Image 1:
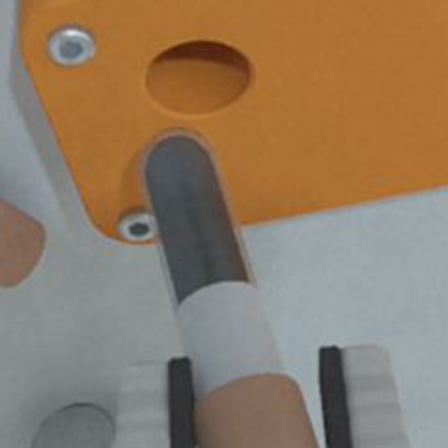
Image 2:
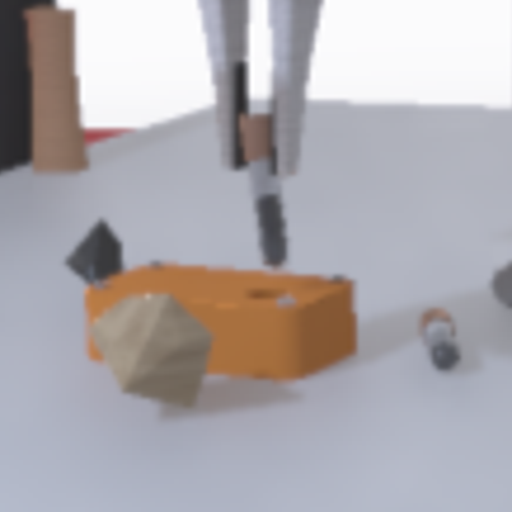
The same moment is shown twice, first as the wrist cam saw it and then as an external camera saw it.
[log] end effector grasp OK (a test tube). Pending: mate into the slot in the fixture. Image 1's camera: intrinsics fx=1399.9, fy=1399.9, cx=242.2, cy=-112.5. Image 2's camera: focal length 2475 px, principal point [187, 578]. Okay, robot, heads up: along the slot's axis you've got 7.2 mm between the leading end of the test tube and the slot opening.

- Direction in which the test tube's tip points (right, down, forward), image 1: [-0.25, -0.63, 0.74]
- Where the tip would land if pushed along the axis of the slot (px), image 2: [278, 295]

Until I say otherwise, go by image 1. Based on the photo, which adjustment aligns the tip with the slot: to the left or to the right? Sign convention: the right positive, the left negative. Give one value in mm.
3.5

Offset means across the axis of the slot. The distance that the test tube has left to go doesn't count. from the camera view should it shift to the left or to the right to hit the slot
to the right

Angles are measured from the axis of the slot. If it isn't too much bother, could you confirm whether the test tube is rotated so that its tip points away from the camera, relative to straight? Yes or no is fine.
No

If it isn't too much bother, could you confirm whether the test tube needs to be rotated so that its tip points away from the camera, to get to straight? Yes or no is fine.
Yes
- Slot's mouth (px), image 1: [198, 81]
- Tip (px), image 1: [169, 137]
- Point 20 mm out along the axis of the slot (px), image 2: [265, 221]
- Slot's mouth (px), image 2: [267, 293]
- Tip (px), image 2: [277, 269]
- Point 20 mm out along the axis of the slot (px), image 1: [214, 237]

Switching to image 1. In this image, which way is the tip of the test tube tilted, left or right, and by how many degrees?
Left, 9 degrees
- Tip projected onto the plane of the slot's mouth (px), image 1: [165, 84]
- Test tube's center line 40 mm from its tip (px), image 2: [257, 121]

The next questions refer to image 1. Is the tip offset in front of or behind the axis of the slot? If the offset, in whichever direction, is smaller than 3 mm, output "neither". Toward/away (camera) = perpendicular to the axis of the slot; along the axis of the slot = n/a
neither
